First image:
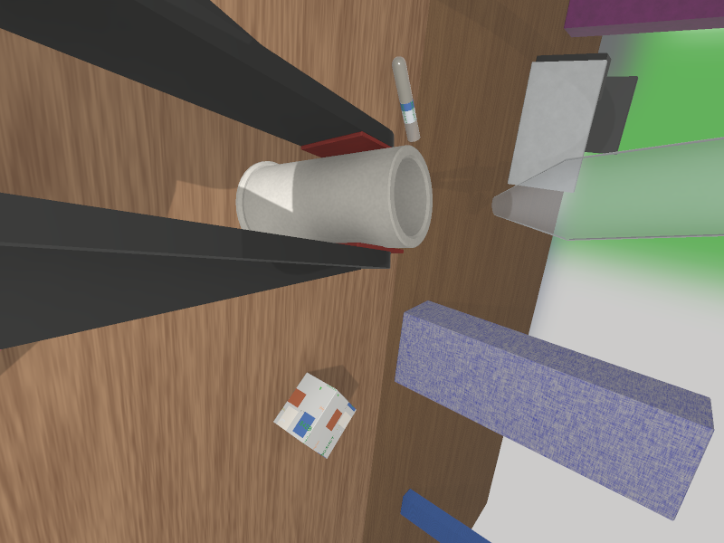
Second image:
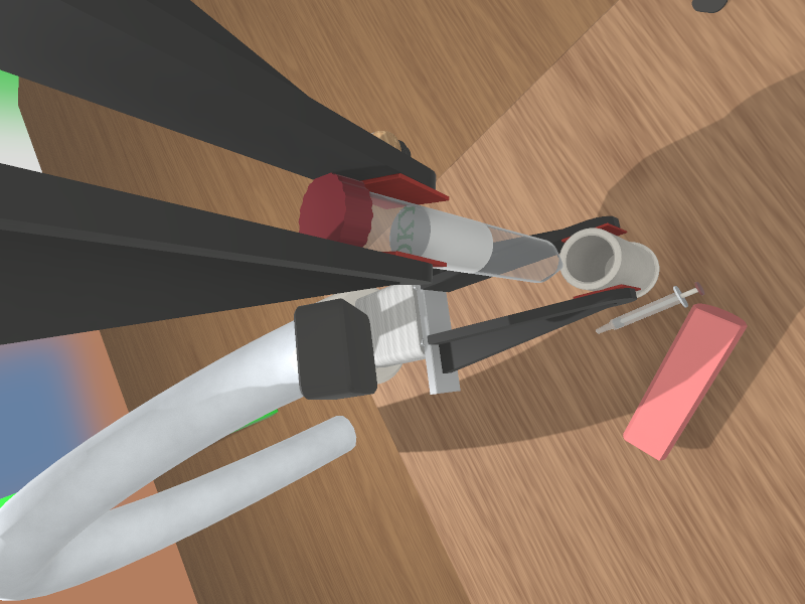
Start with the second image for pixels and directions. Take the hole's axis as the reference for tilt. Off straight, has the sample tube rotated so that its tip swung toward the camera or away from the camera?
Toward the camera
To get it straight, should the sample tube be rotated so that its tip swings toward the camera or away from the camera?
Away from the camera
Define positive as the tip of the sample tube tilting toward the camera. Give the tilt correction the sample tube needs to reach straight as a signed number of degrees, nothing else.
-4
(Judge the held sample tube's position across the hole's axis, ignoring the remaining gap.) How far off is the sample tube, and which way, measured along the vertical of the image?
5.7 mm toward the bottom
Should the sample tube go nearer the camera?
Yes
